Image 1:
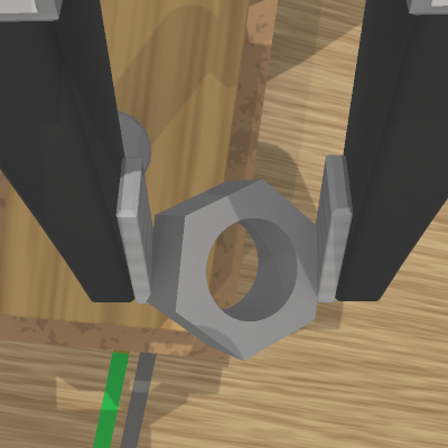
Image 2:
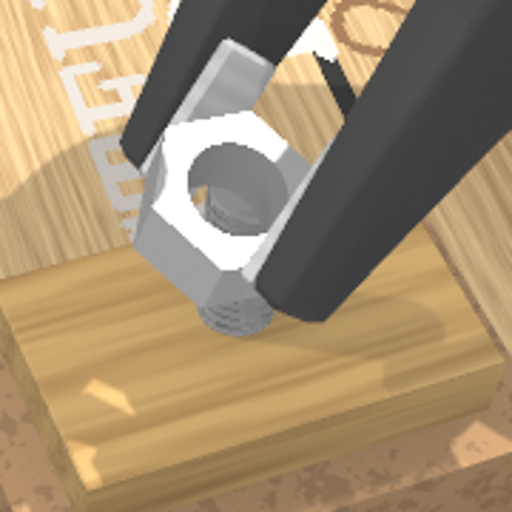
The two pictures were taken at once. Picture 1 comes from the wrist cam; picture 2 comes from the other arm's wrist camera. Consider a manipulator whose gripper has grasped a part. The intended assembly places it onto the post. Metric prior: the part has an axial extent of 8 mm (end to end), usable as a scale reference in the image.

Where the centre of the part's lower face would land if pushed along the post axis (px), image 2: (207, 296)
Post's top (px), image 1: (111, 151)
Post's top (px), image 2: (251, 186)
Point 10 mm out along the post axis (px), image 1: (114, 151)

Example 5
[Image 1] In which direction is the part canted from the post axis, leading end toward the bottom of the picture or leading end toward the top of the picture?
Down

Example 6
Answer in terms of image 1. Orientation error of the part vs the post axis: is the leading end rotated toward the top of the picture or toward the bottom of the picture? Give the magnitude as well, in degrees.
4° down
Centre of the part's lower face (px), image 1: (216, 263)
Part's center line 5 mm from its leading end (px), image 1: (237, 267)
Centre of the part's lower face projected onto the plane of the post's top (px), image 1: (202, 250)
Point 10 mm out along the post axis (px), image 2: (260, 122)
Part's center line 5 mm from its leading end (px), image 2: (227, 207)
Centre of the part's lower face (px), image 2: (214, 231)
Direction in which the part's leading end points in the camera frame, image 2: [-0.28, 0.28, 0.92]
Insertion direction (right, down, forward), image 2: [-0.09, 0.48, 0.88]
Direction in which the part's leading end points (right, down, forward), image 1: [-0.42, -0.04, 0.90]

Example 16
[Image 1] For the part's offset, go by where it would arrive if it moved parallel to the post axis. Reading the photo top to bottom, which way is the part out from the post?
Toward the bottom

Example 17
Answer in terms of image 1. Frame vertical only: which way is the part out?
Toward the bottom

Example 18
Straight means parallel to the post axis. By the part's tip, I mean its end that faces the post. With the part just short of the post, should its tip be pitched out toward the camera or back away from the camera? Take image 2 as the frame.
Out toward the camera

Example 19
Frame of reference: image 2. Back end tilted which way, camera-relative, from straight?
Toward the camera.
